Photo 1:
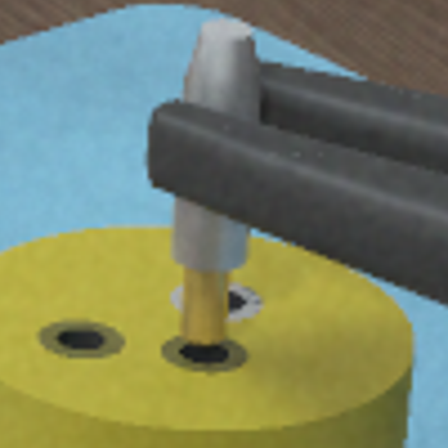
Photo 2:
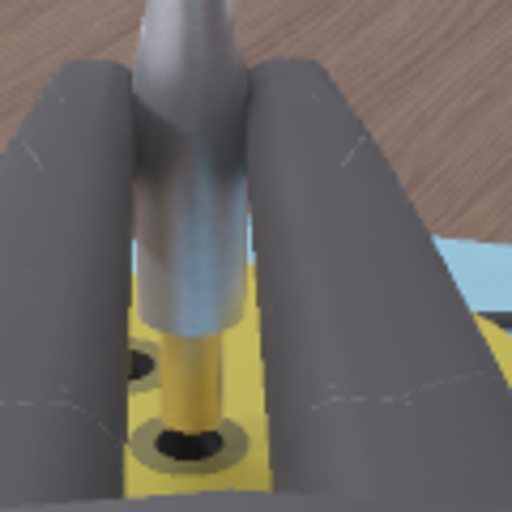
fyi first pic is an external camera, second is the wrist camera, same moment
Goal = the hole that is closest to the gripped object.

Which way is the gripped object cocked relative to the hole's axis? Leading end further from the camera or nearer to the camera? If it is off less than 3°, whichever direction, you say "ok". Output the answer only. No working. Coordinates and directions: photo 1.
ok
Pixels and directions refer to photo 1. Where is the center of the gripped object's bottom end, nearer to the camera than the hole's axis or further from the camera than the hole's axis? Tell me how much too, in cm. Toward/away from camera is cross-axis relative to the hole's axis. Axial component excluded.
Further, 0.1 cm
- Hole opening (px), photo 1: [204, 353]
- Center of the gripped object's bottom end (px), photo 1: [202, 339]
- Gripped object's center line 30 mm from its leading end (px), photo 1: [220, 106]
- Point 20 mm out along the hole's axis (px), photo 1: [217, 198]
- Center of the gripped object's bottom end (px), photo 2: [192, 424]
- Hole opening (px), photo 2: [189, 443]
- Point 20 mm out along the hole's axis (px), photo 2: [187, 231]
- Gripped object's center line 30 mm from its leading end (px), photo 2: [190, 99]
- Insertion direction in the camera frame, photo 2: [0.01, 0.92, 0.38]
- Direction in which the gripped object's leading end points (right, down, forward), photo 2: [0.01, 0.92, 0.38]
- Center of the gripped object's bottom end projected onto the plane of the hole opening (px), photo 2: [192, 439]
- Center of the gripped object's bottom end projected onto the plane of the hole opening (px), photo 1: [201, 351]
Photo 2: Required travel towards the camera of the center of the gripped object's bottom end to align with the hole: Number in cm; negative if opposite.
0.1
